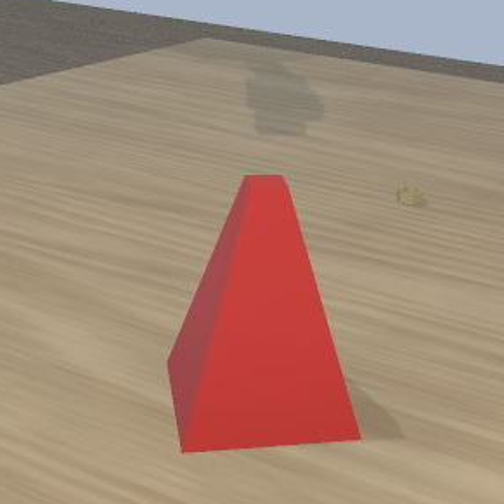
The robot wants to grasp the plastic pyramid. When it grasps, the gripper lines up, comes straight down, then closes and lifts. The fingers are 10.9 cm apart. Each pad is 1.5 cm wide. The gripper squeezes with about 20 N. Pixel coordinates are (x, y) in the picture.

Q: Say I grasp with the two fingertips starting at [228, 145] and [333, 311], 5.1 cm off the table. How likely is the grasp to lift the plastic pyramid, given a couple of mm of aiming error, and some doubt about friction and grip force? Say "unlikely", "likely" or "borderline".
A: likely
